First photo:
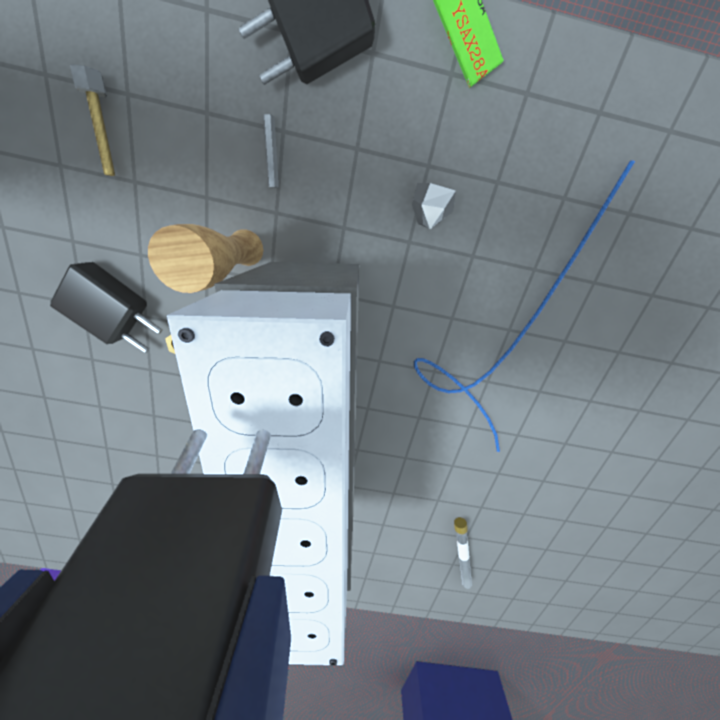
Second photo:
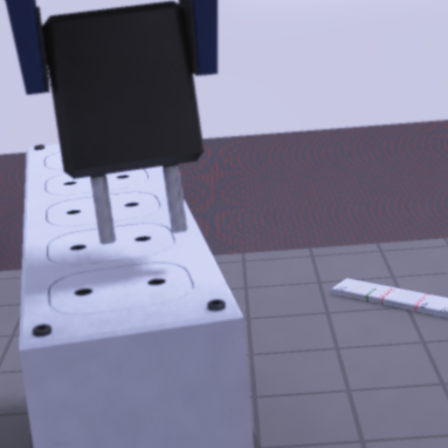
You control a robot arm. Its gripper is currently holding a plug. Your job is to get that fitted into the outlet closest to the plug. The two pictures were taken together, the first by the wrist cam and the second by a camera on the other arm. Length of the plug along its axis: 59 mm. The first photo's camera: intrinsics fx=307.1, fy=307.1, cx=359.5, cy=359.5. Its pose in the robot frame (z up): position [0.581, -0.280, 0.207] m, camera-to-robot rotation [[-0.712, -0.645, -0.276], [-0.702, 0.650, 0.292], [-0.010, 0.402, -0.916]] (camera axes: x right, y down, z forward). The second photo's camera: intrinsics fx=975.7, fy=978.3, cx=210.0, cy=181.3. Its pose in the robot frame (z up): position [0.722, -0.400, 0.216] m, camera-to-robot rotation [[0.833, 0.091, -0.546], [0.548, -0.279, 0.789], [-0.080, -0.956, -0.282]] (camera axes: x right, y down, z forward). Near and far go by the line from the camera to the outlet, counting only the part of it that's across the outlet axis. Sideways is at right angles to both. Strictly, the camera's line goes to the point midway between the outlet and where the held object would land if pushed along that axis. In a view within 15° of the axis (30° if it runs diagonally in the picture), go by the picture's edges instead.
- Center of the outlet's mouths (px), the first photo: [266, 399]
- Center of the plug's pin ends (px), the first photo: [232, 432]
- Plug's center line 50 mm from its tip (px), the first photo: [140, 662]
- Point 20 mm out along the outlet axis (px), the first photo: [245, 438]
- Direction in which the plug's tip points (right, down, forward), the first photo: [-0.01, -0.61, 0.79]
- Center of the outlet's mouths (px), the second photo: [120, 287]
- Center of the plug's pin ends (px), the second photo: [144, 237]
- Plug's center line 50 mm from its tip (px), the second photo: [116, 47]
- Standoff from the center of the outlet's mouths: 10 mm
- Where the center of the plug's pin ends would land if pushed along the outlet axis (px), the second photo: [148, 274]
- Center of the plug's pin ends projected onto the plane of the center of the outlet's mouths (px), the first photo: [244, 413]
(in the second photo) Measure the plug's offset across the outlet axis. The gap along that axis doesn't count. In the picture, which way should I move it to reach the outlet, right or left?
left
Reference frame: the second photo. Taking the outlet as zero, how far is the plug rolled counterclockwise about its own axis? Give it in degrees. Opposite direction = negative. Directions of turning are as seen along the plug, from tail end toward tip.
0
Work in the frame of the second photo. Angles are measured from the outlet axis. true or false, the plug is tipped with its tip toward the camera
true
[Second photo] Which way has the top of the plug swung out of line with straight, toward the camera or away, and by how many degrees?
Away from the camera, 14°
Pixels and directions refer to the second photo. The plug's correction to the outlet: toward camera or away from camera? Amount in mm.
Toward camera, 6 mm.
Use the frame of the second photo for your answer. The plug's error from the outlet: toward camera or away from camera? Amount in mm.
Away from camera, 6 mm.
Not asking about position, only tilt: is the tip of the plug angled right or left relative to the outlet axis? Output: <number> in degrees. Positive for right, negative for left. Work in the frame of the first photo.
-8
